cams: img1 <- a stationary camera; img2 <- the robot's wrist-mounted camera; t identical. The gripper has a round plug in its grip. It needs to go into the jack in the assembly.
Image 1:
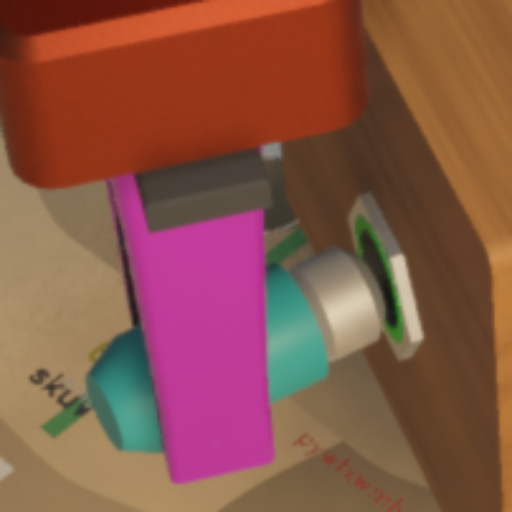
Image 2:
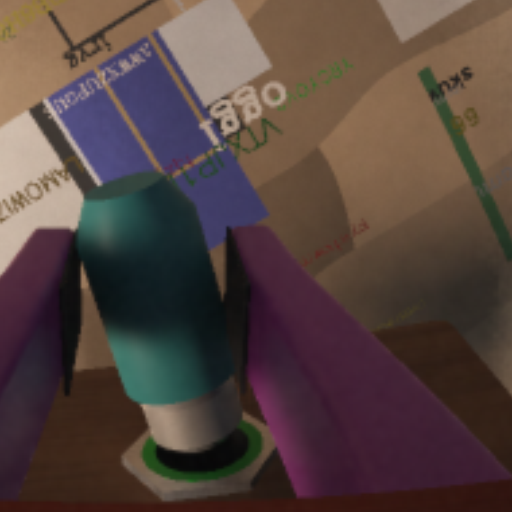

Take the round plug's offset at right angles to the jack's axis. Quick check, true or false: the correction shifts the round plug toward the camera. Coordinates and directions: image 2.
True
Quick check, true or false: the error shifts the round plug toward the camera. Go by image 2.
False
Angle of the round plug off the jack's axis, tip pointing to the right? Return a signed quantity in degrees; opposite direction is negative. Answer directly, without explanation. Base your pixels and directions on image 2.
+9
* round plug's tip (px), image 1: (367, 287)
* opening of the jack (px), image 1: (379, 279)
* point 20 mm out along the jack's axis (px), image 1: (271, 314)
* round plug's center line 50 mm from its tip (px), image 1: (111, 408)
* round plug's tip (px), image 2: (200, 433)
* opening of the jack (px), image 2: (202, 446)
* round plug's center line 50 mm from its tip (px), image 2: (125, 193)
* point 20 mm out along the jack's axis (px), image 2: (191, 355)
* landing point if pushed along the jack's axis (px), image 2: (202, 442)
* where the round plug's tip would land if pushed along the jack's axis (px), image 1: (379, 283)
